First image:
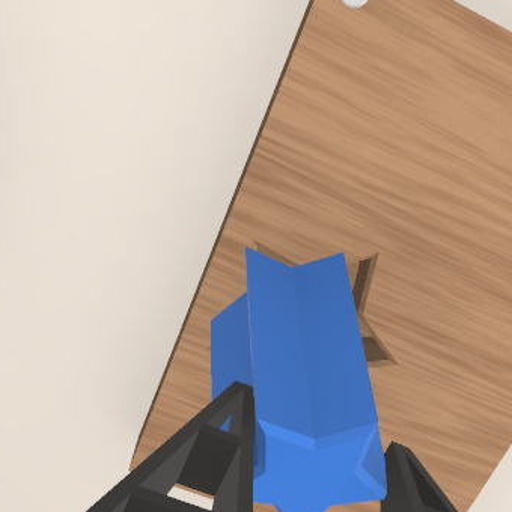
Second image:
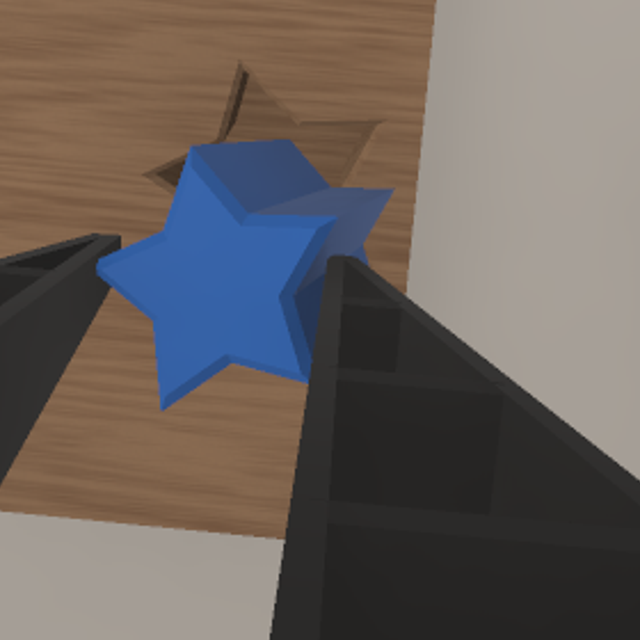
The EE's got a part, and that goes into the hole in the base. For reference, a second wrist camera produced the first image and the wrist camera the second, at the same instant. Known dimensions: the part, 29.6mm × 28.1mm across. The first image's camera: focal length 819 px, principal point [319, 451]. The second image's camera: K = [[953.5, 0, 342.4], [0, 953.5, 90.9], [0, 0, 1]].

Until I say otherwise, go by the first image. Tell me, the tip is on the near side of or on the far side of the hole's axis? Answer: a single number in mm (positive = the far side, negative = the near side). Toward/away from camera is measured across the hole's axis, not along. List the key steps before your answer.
The first image: tip at [287, 300], hole at [306, 327]
The second image: tip at [310, 236], hole at [273, 186]
Let g be the gap along the axis, d the offset away from the first image's camera, and s the offset to the right in the first image
s ≈ -3.7 mm
In the first image it looks -5.4 mm out along the axis: 0.38 g + 0.92 d + 0.03 s = -5.4
In the second image it looks 5.4 mm out along the axis: 0.33 g - 0.71 d + 0.63 s = 5.4
Solving: g = 5.9 mm, d = -8.2 mm
Answer: -8.2

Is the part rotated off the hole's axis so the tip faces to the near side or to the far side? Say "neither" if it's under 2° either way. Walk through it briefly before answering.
If it were straight, the part would be seen about 21° from end-on
It's seen about 37° from end-on
Its tail end leans 37 - 21 = 16° to the far side, so its tip points to the near side
Answer: Near side

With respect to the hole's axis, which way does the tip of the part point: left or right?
Left

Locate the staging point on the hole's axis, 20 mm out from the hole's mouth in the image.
[309, 368]

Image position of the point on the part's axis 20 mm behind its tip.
[295, 368]

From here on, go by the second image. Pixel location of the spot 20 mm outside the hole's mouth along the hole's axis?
[257, 230]

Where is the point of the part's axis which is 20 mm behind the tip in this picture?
[277, 253]

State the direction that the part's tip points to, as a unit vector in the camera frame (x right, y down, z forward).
[0.19, 0.03, 0.98]

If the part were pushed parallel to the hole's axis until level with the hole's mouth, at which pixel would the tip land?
[313, 223]

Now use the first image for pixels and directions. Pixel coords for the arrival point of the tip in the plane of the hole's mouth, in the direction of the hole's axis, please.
[287, 290]

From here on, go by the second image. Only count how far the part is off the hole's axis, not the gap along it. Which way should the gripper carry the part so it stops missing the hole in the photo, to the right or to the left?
It should carry it to the left.

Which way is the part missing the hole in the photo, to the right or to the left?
It's missing it to the right.
